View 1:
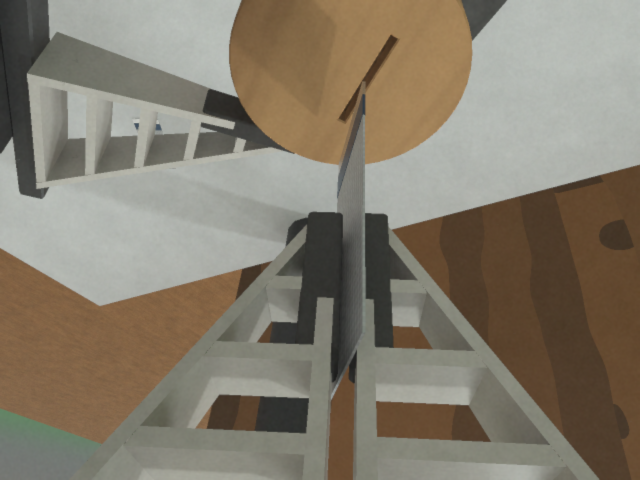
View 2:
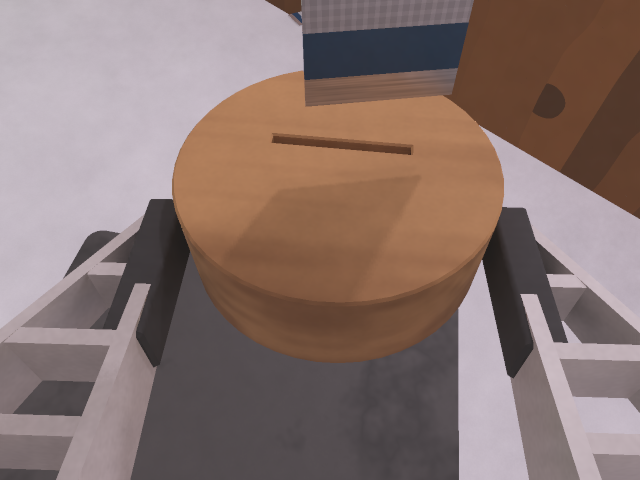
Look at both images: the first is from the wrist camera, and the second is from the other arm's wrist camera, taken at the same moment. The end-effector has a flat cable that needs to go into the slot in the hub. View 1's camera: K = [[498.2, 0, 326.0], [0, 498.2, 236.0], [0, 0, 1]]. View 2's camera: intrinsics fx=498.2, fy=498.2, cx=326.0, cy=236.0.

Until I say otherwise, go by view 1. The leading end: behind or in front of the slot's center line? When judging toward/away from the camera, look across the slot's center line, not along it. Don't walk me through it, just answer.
Behind
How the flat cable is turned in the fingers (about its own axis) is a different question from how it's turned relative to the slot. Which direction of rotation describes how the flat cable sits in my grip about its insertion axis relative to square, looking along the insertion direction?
Clockwise
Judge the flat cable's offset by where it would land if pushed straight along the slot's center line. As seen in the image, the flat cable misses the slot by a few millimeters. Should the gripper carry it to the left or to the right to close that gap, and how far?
To the right, 2.9 mm
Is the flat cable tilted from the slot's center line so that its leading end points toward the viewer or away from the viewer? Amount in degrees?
0°
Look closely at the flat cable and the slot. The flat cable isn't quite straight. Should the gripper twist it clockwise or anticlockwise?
clockwise
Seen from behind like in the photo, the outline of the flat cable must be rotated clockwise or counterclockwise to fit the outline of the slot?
clockwise
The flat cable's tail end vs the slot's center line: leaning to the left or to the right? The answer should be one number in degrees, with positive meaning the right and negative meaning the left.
0
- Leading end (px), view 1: [351, 126]
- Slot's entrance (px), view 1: [366, 82]
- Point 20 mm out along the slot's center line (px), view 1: [367, 145]
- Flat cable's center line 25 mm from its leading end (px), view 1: [348, 221]
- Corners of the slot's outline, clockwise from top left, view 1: [390, 35], [398, 39], [344, 122], [338, 119]
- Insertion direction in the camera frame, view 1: [0.04, -0.74, 0.67]
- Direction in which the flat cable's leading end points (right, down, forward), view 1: [0.05, -0.75, 0.66]
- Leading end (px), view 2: [379, 99]
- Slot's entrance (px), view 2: [340, 143]
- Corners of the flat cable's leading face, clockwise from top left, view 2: [307, 103], [448, 92], [449, 94], [307, 106]
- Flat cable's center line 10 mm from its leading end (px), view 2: [386, 27]
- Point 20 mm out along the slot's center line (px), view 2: [344, 11]
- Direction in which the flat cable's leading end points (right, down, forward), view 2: [0.00, 0.61, 0.79]
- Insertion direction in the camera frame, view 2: [0.00, 0.61, 0.79]
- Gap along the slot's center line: 8.7 mm
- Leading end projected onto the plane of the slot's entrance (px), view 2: [374, 149]
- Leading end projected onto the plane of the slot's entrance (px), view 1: [351, 100]
